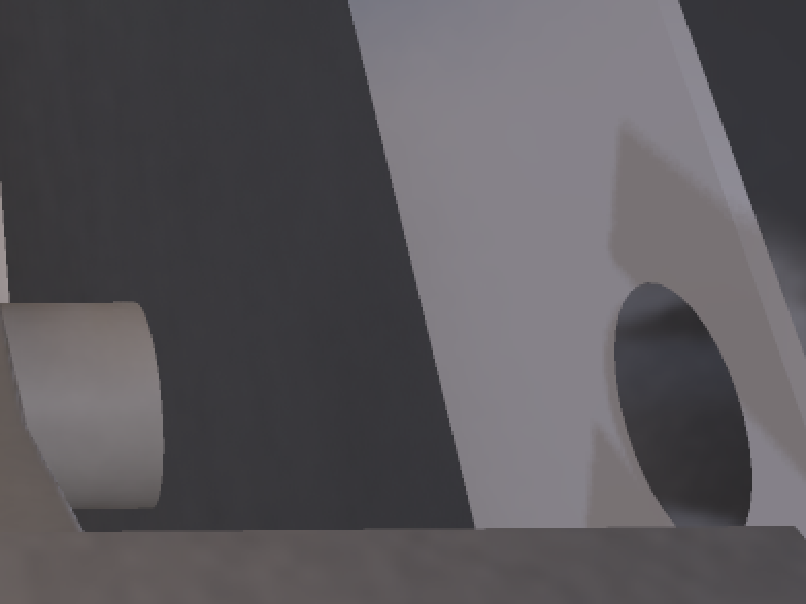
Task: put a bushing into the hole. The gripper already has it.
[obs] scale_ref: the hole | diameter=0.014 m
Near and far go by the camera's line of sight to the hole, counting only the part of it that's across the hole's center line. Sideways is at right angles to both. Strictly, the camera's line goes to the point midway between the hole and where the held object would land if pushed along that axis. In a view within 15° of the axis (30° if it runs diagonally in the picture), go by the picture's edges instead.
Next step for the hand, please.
Swing the bushing's tail end 3 deg toward the bottom of the picture and 2 deg away from the viewer, pivoting on its tip. Shift the bushing 0.0023 m toward the bottom of the picture and 0.0026 m toward the viewer. Then guide it straight in.
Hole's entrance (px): (677, 412)
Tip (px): (141, 403)
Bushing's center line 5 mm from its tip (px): (56, 404)
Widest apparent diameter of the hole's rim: 276 px
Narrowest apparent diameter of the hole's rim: 116 px
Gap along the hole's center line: 0.0293 m
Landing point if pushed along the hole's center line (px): (645, 370)
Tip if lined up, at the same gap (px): (154, 445)
